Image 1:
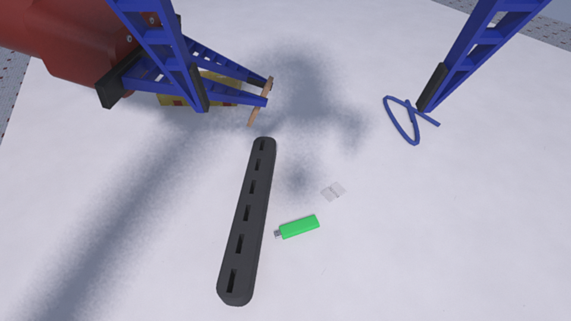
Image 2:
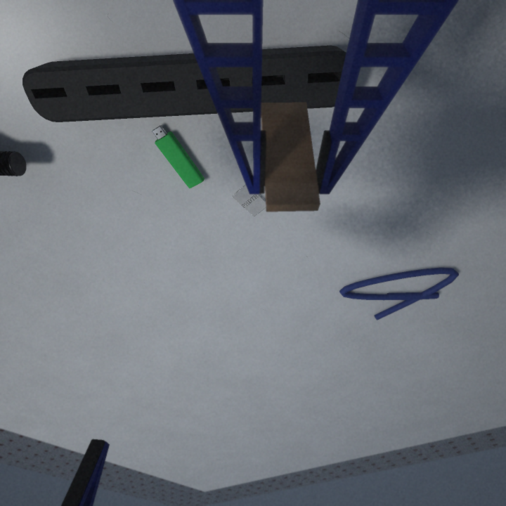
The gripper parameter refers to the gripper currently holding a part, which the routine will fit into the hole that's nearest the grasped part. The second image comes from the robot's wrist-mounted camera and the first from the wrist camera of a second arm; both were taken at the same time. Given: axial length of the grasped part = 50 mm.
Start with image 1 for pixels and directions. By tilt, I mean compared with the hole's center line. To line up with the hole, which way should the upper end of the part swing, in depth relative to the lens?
Away from the lens

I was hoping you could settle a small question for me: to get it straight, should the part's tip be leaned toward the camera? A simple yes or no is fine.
Yes

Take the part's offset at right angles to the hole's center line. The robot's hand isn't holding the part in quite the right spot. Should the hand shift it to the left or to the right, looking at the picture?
It should shift it to the right.

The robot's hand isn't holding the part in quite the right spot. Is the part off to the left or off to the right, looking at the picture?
It's off to the left.

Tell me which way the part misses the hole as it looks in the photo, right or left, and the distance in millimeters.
Left, 2.1 millimeters

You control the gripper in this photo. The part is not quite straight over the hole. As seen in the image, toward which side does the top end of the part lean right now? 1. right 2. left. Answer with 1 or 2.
1

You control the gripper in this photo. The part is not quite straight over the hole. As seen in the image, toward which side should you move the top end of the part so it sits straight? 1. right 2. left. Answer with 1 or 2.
2

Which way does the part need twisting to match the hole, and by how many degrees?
Counterclockwise, 3°

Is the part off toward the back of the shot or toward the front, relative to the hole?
Toward the back

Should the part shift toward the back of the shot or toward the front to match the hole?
Toward the front

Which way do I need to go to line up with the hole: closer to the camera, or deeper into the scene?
Closer to the camera.
